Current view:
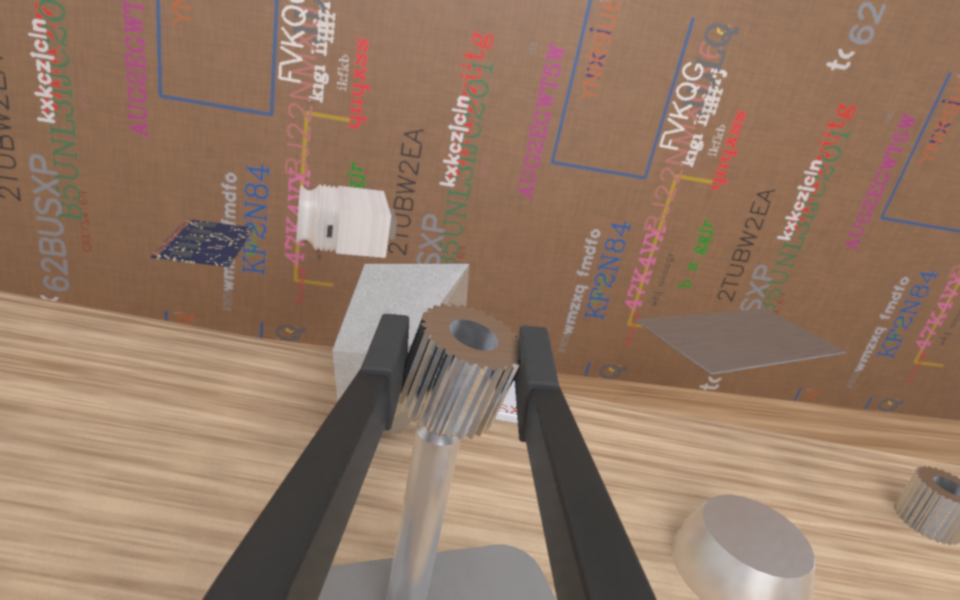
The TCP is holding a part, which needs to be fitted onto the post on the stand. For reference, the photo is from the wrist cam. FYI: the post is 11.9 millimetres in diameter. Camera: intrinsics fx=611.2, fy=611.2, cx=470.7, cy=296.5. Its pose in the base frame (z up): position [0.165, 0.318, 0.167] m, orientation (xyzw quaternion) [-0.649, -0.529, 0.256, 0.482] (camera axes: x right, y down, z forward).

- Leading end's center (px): [445, 401]
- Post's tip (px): [440, 425]
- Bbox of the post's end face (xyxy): [423, 415, 456, 435]
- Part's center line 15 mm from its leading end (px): [465, 355]
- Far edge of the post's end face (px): [441, 415]
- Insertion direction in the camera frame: [-0.18, 0.90, 0.40]
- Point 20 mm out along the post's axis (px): [453, 358]
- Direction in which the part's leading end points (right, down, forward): [-0.34, 0.83, 0.45]
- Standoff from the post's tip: 7.3 mm
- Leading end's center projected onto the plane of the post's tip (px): [440, 425]

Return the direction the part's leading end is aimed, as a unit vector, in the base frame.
[-0.12, -0.14, -0.98]

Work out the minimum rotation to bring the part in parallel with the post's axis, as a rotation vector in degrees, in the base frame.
[8, -7, 0]

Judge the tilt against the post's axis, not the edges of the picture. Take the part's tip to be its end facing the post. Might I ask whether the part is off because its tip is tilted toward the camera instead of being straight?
No

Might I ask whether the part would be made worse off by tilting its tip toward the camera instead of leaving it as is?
No

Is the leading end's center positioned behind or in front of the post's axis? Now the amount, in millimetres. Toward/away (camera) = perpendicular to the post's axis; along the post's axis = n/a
0.0 mm

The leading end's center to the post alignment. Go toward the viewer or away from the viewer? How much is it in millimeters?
0.0 mm

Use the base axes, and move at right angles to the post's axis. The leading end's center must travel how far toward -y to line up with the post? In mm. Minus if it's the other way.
0.1
